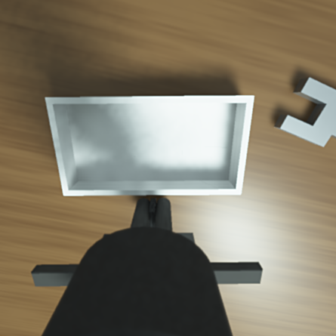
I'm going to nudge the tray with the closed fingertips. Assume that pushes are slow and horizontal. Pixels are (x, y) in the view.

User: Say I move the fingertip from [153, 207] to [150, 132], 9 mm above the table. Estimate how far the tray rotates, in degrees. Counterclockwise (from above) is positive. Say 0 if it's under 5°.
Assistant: 0
